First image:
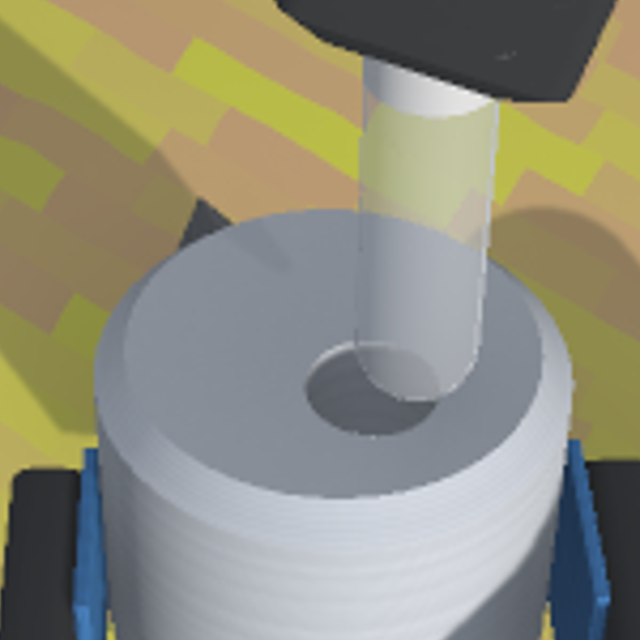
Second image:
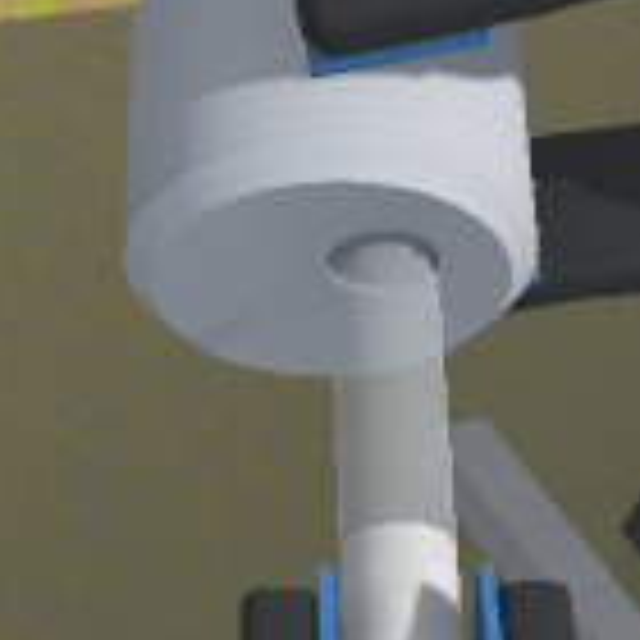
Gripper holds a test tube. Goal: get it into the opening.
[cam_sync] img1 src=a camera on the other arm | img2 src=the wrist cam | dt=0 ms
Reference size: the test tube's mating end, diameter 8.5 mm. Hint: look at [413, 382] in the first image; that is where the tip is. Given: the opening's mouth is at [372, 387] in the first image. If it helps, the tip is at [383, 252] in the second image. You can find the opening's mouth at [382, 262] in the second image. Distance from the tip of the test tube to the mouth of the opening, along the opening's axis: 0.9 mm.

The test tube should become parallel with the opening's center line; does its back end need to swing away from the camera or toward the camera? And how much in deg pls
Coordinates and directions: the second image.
0°
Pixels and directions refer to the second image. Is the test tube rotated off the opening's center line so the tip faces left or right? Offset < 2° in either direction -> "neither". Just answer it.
neither
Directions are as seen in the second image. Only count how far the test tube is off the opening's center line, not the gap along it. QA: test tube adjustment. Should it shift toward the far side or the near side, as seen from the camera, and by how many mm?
Far side, 3 mm
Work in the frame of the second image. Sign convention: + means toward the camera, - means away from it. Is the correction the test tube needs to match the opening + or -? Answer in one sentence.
The correction is -.
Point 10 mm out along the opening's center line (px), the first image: [376, 279]
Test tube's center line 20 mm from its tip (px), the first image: [427, 154]
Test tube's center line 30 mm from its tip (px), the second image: [400, 597]
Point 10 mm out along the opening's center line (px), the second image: [388, 367]
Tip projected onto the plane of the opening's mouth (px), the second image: [382, 242]
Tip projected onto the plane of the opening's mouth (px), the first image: [413, 391]
